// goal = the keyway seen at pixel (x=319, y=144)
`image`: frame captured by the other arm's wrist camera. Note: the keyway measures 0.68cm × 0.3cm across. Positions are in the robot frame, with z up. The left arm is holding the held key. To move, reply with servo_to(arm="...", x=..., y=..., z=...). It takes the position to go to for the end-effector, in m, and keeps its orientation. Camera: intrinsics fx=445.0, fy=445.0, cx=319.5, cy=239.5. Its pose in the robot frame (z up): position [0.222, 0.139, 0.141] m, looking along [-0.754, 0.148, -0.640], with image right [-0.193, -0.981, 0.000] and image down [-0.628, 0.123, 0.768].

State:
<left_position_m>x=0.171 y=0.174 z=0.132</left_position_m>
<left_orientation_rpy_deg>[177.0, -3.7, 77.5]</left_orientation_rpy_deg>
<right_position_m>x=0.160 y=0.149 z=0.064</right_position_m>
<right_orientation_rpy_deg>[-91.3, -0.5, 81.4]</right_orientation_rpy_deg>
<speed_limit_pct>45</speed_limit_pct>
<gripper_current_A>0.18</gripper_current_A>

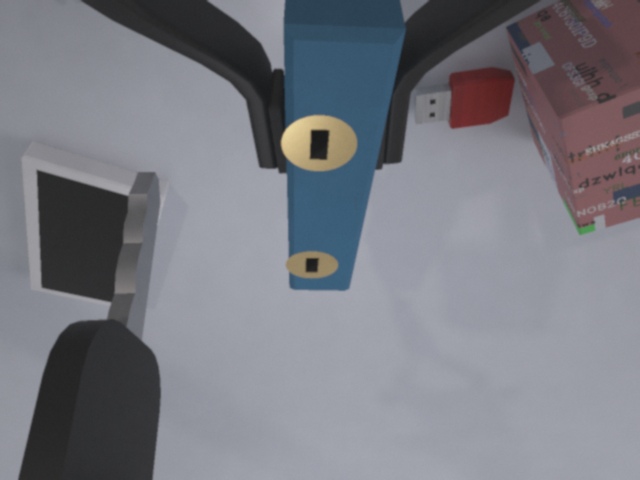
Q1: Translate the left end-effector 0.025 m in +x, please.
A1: servo_to(arm="left", x=0.196, y=0.174, z=0.132)
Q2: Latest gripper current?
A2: 0.18 A
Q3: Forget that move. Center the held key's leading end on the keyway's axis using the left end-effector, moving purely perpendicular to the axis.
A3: servo_to(arm="left", x=0.167, y=0.147, z=0.132)
